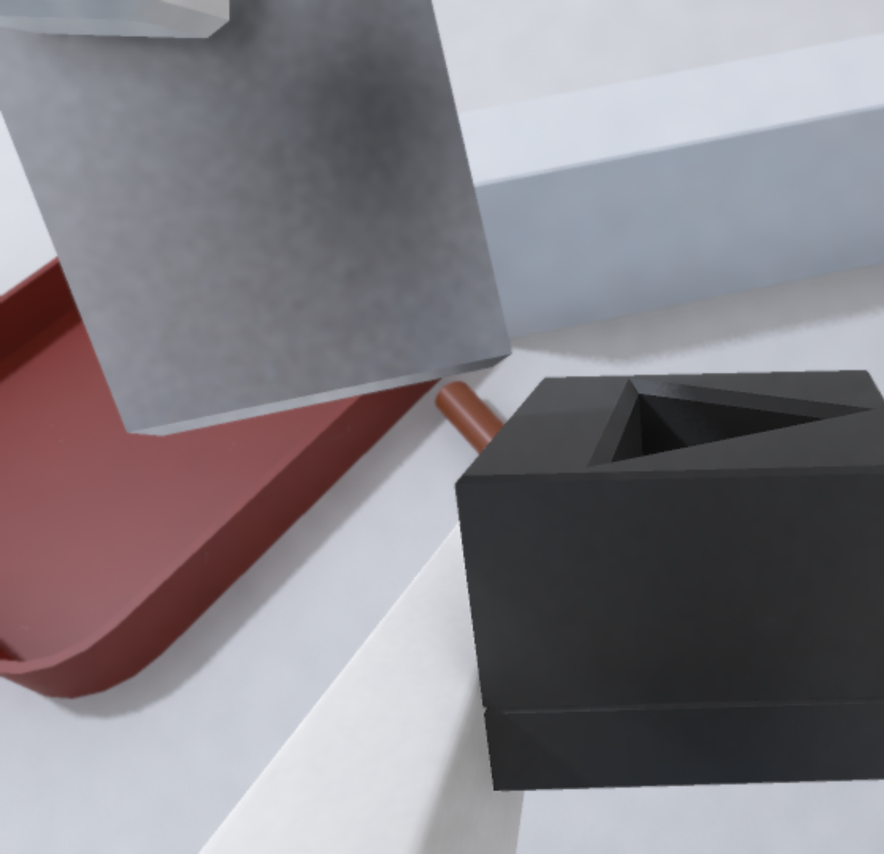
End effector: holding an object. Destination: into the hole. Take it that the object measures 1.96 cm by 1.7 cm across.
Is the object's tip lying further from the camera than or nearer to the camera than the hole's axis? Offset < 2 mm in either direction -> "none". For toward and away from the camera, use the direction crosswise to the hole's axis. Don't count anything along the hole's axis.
Nearer
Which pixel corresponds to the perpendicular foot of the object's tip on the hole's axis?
(696, 329)
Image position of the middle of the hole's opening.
(699, 413)
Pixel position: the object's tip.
(341, 379)
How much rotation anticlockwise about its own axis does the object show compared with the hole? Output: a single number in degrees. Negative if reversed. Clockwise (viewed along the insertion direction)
-11
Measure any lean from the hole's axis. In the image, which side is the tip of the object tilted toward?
Right
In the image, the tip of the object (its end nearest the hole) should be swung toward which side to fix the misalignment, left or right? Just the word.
left
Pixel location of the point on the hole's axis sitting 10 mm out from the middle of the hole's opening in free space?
(694, 282)
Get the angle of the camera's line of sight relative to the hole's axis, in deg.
74
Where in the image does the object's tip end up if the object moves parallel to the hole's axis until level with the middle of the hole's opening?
(358, 480)
